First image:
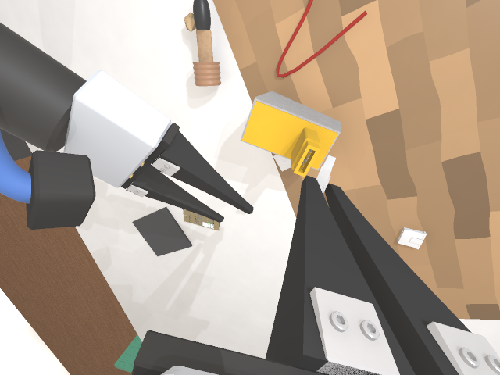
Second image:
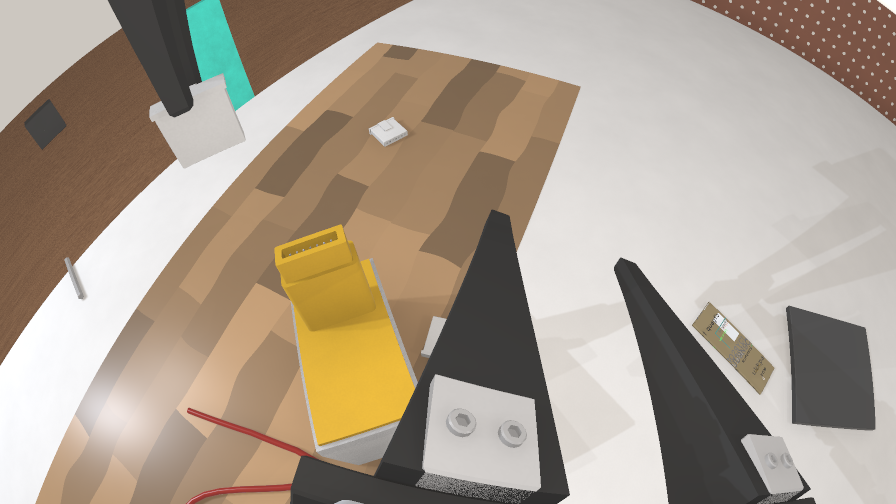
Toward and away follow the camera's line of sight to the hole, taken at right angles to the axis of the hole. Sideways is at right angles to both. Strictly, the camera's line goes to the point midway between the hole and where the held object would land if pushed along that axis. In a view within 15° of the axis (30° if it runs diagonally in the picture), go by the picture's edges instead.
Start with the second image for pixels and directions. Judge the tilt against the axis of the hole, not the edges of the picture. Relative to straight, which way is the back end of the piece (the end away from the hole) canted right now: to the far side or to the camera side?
Camera side
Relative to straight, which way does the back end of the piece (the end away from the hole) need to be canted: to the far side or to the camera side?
Far side
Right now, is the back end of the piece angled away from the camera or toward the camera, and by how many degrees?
Toward the camera, 17.6 degrees
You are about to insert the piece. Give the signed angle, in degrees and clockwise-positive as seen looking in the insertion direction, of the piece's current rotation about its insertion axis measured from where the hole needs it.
-7.5°
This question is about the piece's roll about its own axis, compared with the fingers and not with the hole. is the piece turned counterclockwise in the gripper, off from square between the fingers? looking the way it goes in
yes
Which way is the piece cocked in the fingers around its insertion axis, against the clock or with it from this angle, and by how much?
Against the clock, 8.2°
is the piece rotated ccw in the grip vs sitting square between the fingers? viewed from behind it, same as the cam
yes
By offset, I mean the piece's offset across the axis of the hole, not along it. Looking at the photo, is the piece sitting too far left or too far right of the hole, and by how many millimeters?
Too far left, 17.6 mm
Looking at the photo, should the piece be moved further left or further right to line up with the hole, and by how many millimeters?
Further right, 17.6 mm
